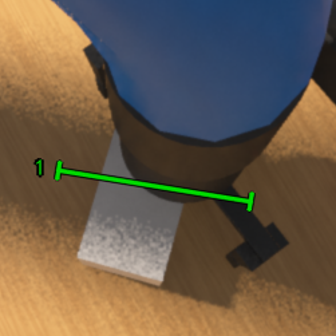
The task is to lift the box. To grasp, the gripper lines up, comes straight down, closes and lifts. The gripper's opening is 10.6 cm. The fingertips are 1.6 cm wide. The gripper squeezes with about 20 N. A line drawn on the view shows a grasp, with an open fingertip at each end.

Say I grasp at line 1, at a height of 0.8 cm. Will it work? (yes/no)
yes
